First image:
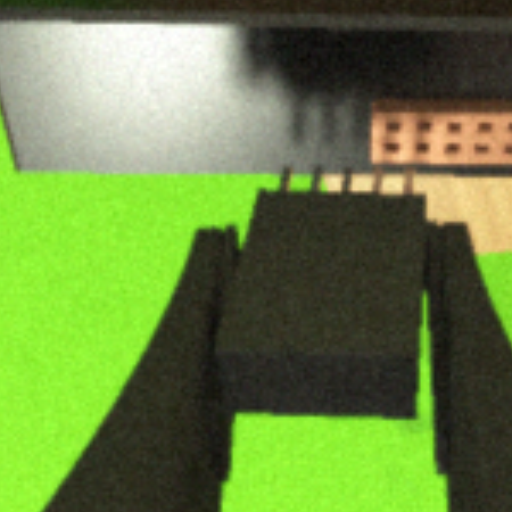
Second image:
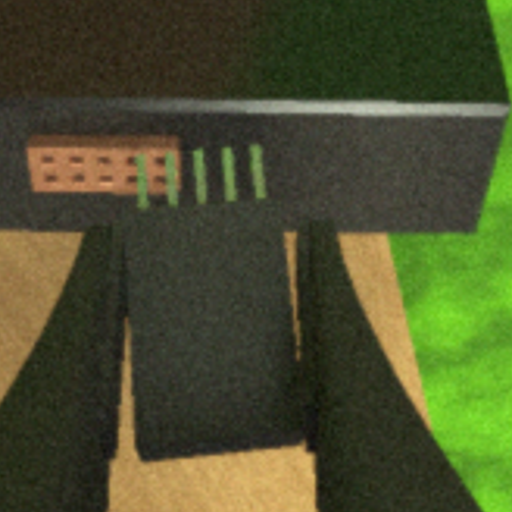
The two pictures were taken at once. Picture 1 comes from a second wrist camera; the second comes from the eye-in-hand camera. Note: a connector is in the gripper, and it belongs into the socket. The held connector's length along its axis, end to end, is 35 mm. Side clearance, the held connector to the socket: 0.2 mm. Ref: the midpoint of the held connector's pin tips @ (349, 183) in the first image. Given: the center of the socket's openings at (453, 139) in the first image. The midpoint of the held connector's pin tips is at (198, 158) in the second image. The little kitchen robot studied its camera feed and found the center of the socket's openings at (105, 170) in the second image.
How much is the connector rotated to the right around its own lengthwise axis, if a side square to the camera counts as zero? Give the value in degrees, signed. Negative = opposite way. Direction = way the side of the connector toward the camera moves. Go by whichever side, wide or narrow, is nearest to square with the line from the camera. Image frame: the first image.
-8
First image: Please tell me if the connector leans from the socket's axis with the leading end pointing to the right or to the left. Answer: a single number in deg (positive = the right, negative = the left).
+4
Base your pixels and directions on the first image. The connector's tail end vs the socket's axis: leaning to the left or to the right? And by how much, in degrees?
left, 4°
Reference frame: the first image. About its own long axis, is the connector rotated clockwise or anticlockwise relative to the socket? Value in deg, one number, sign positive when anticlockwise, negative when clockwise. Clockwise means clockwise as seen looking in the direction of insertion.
+2
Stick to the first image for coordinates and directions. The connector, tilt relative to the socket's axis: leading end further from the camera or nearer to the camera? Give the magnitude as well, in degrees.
further, 17°
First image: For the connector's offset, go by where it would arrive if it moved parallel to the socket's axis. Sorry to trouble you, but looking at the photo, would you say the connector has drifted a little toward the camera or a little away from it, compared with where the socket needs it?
away
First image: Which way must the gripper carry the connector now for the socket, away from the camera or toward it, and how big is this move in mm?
Toward the camera, 4.3 mm.
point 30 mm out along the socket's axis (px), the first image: (470, 359)
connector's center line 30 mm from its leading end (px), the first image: (323, 348)
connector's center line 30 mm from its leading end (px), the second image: (218, 399)
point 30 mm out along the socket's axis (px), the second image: (85, 375)
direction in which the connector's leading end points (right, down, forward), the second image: [-0.12, -0.89, 0.44]
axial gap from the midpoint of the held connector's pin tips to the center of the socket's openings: 2.5 mm
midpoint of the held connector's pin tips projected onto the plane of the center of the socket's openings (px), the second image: (199, 143)
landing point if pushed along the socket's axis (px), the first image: (349, 168)
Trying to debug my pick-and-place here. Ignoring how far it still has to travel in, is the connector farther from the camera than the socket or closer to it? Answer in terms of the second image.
Closer
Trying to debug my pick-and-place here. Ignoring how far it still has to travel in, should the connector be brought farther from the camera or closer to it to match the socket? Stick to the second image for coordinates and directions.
Farther
